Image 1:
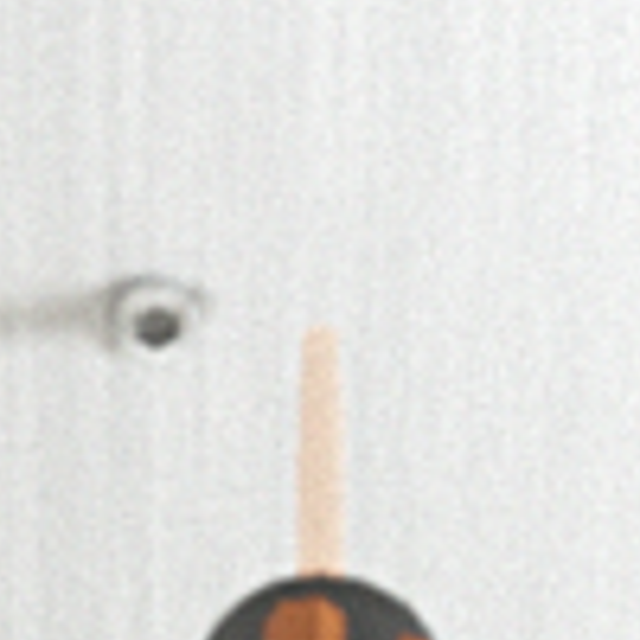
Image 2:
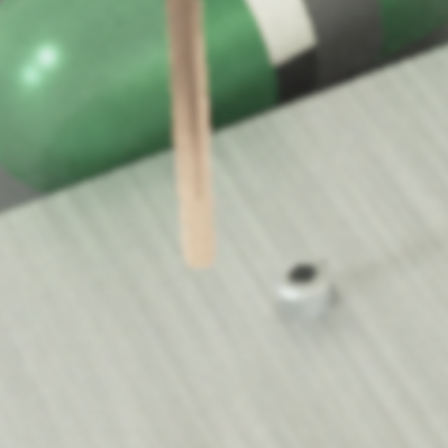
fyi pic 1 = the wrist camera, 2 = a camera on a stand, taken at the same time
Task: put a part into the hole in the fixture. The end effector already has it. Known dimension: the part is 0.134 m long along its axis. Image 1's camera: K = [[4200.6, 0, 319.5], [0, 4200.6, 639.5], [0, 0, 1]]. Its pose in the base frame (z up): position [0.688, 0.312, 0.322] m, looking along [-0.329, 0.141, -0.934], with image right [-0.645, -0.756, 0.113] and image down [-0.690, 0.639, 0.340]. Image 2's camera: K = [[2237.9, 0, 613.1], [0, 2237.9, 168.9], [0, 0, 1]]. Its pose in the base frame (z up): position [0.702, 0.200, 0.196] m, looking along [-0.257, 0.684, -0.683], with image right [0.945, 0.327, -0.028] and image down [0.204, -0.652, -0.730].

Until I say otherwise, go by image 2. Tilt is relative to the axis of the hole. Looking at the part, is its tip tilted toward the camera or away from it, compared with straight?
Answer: toward
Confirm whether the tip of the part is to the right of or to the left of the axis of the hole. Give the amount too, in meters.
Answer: 0.0105 m left
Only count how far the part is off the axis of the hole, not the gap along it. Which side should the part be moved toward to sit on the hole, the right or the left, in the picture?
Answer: right
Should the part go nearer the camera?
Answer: No
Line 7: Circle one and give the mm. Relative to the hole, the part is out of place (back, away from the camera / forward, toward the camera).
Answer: Forward, toward the camera, 4.3 mm
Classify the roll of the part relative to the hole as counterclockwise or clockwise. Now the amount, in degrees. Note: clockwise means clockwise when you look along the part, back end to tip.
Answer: Unclear from this view: probably between 18° clockwise and 18° counterclockwise. A closer look or another angle would help.
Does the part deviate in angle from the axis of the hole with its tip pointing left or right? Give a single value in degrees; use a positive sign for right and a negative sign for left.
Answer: -6
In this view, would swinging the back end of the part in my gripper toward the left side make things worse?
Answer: No
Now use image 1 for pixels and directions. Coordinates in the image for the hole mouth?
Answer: (157, 328)
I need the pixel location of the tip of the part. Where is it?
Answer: (320, 342)
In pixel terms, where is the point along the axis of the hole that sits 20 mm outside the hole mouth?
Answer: (178, 405)
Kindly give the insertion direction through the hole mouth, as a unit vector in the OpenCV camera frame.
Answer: [-0.11, -0.34, 0.93]
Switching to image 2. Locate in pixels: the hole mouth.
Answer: (302, 274)
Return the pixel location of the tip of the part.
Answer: (199, 260)
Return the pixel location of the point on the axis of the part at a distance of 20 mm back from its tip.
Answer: (190, 113)
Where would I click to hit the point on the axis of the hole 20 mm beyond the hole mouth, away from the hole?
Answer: (279, 141)
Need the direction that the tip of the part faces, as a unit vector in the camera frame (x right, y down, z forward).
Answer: [-0.07, 0.77, 0.64]
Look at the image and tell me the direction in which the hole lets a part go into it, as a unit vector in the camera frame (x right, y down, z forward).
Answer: [0.03, 0.73, 0.68]
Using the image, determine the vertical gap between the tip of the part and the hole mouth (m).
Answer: 0.0093
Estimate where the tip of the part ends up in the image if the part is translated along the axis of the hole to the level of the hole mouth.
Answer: (213, 320)
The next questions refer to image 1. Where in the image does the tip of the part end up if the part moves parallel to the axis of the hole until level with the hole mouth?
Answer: (306, 308)
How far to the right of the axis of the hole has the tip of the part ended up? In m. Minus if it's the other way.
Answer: +0.0111
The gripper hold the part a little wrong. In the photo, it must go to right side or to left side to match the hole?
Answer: Left side
